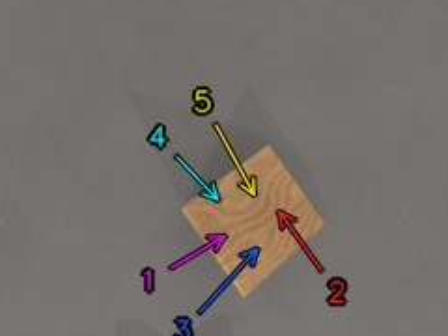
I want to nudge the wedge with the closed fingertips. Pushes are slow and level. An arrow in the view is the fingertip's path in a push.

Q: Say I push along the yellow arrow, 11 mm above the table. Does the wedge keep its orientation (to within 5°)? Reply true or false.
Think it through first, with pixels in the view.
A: The push goes from [215, 124] to [253, 194].
In the view, it goes mostly down.
The center of mass is at [243, 224].
The push's line passes right of the center of mass.
Pushing down, right of the center of mass, turns it clockwise.
Answer: false
